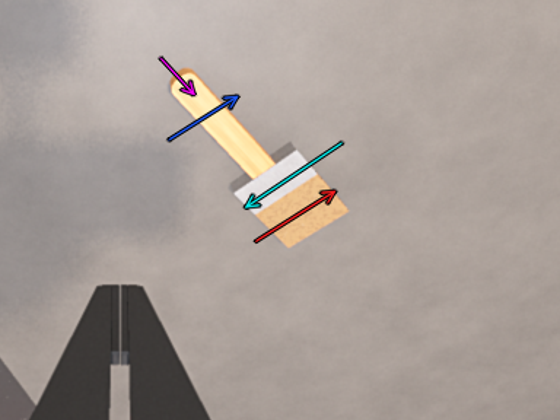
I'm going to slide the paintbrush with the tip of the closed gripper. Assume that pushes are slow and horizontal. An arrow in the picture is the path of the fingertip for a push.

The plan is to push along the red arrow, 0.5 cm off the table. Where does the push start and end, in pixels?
From (255, 241) to (334, 191)

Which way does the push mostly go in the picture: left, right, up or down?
right

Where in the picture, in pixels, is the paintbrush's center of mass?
(266, 172)

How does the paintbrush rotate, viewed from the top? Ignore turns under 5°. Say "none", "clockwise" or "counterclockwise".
counterclockwise
